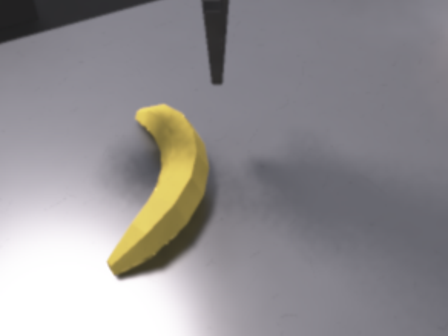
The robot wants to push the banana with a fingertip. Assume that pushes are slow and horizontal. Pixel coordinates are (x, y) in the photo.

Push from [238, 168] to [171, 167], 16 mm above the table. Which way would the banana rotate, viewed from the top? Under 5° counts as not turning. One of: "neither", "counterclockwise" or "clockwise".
neither
